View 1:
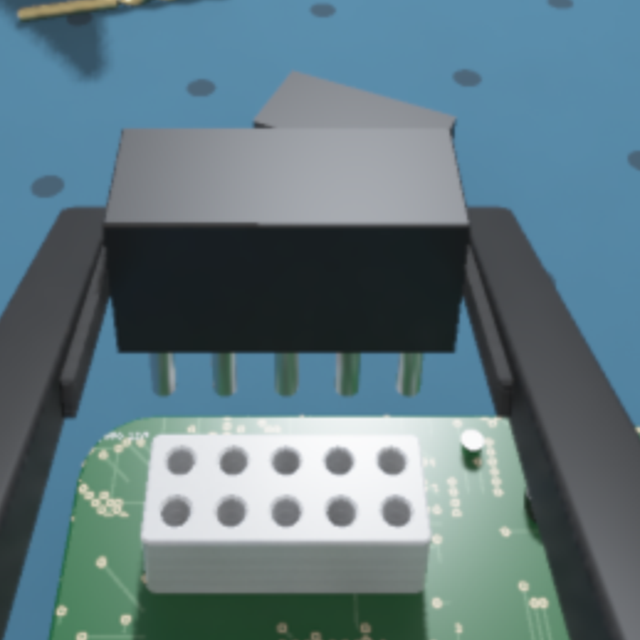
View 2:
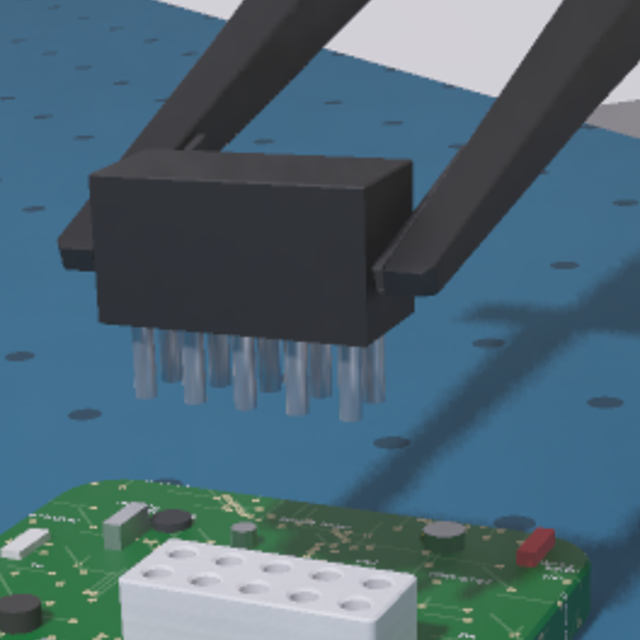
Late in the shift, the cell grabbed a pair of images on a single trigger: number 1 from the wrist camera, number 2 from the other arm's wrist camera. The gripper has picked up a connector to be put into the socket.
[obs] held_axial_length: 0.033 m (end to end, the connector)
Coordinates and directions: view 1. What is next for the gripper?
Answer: It's lined up and straight, so guide it straight in.
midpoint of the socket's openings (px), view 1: (286, 485)
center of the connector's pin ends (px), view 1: (286, 361)
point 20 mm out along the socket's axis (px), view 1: (286, 398)
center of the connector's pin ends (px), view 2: (258, 398)
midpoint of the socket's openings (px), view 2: (265, 576)
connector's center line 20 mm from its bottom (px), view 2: (252, 261)
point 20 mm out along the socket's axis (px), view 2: (260, 449)
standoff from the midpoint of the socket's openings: 28 mm
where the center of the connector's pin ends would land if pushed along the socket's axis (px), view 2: (265, 576)
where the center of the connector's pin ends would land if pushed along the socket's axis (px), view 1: (286, 486)
